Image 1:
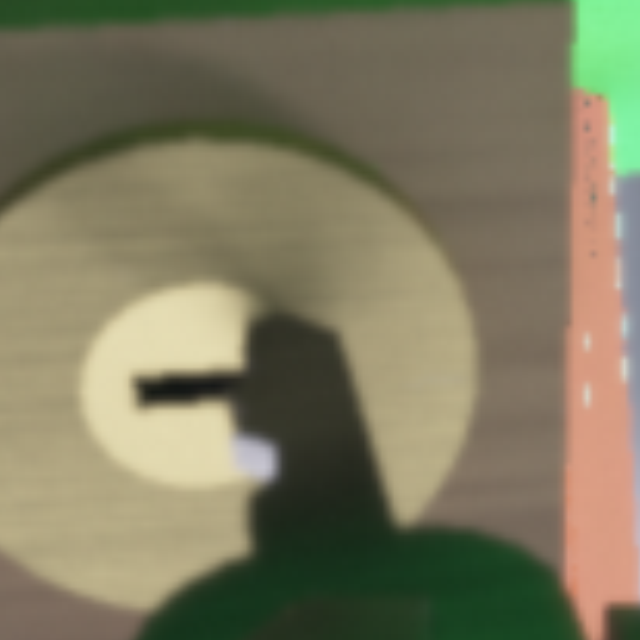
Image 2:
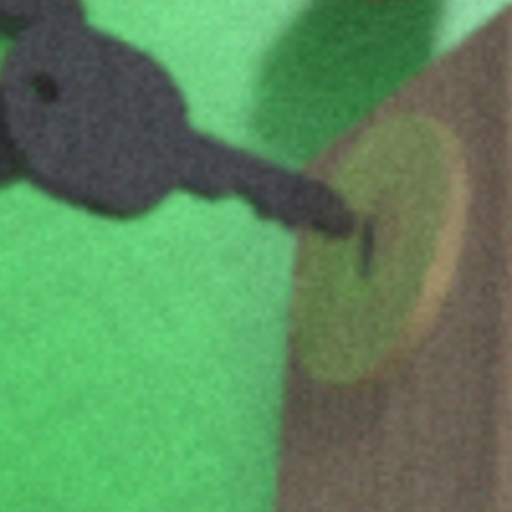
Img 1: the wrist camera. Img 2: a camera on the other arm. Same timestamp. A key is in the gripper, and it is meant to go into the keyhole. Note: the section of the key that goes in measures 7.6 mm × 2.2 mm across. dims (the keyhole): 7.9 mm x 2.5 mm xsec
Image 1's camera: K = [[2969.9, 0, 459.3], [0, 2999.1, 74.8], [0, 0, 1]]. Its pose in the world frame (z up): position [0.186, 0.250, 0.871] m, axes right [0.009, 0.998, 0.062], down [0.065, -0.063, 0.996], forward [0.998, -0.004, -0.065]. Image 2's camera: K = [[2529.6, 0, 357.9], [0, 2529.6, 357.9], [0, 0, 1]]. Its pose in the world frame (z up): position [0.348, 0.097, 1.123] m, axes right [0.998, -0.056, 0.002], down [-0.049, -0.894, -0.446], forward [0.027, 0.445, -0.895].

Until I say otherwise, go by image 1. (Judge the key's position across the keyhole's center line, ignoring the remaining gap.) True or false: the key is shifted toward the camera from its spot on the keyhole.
True
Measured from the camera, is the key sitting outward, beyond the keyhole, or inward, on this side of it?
Inward
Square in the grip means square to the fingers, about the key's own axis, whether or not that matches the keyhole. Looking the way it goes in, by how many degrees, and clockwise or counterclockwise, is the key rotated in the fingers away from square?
It's rotated 5.7° counterclockwise away from square.
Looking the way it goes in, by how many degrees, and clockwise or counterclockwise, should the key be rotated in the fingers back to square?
It should be rotated 5.7° clockwise back to square.
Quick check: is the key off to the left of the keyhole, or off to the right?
It's off to the right.
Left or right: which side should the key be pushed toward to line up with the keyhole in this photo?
left
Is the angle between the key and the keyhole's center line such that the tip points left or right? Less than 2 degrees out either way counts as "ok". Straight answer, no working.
left
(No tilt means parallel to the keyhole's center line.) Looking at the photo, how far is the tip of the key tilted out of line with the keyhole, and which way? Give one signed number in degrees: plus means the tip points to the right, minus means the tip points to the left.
-4.2°
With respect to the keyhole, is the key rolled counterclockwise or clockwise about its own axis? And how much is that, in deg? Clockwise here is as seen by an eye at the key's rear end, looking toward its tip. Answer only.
counterclockwise, 4.6 degrees
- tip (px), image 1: (268, 331)
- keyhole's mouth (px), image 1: (201, 387)
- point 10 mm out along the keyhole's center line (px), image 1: (209, 490)
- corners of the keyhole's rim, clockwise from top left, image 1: (131, 373), (269, 364), (270, 400), (133, 410)
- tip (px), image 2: (351, 229)
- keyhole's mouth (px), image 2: (367, 248)
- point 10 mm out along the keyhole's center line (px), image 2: (290, 221)
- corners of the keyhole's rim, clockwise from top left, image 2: (363, 221), (375, 213), (371, 275), (359, 283)
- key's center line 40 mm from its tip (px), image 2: (33, 94)
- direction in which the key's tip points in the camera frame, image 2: [0.85, 0.34, 0.41]
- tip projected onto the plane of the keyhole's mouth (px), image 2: (352, 230)
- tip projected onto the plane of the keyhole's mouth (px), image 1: (268, 329)
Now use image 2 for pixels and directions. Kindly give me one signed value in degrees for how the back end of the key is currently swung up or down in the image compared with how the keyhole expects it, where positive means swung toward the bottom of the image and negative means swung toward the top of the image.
-3.2°
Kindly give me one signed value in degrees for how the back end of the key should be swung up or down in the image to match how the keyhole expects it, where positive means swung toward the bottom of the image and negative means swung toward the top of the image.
+3.2°
